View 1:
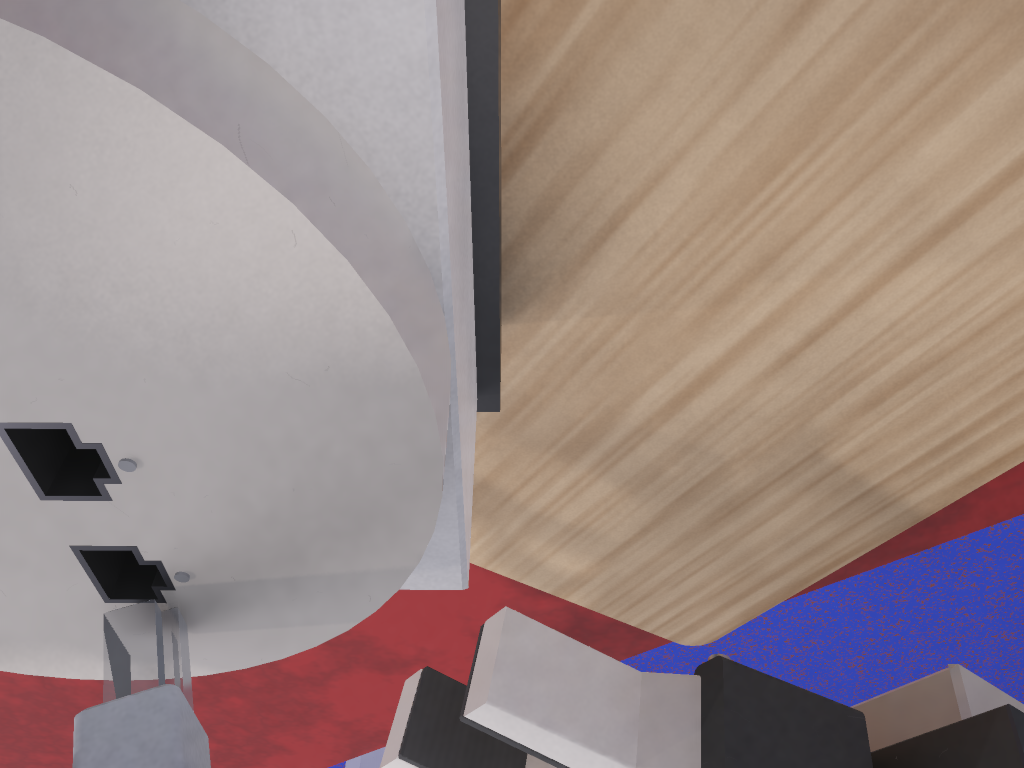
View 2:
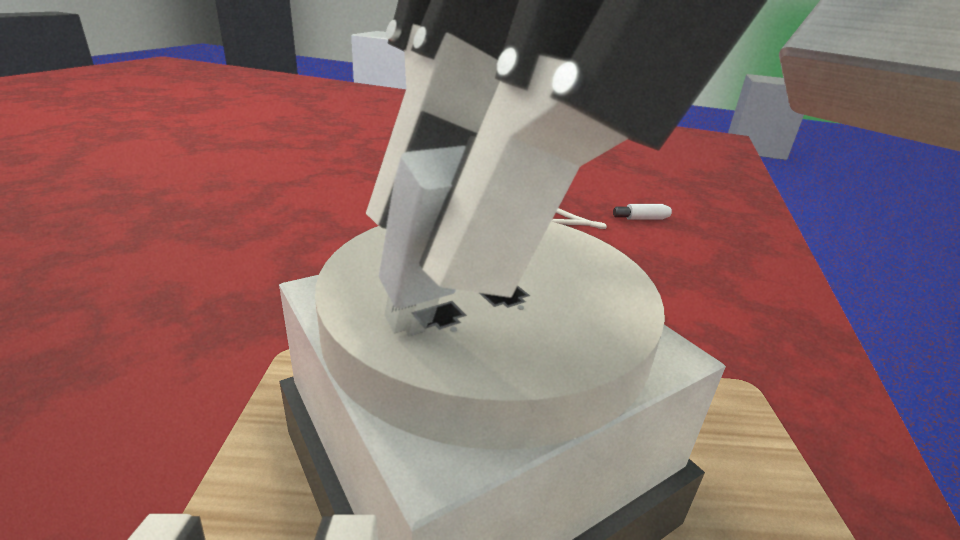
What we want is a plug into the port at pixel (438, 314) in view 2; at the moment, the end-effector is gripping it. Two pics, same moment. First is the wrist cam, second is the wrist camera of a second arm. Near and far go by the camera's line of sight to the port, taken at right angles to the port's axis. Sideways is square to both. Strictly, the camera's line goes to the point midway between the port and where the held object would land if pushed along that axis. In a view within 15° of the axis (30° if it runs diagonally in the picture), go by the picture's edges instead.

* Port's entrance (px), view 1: (120, 575)
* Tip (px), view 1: (142, 626)
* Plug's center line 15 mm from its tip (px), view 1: (145, 725)
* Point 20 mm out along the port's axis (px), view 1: (60, 721)
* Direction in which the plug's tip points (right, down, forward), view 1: [-0.34, -0.64, 0.69]
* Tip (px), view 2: (408, 319)
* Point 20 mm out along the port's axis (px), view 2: (440, 253)
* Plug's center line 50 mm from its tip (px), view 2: (444, 176)
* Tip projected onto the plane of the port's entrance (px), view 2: (408, 324)
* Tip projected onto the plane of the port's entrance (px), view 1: (146, 614)

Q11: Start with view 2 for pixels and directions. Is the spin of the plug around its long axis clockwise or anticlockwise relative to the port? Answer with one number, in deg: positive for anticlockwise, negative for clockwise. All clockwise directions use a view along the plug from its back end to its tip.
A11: 0

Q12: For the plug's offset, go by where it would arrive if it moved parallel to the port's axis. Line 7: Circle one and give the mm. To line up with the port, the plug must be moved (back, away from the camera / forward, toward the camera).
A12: Back, away from the camera, 5 mm

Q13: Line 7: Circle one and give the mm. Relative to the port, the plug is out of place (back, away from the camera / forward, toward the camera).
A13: Forward, toward the camera, 5 mm

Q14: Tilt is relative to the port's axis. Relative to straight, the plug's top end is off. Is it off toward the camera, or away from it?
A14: toward

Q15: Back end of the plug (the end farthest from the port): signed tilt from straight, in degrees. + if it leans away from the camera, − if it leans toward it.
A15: -18°

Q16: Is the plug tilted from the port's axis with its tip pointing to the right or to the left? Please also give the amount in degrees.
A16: Left, 9 deg

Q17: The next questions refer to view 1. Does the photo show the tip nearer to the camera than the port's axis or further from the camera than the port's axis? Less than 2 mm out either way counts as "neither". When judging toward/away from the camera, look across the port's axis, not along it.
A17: Further

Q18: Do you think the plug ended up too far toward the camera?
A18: No
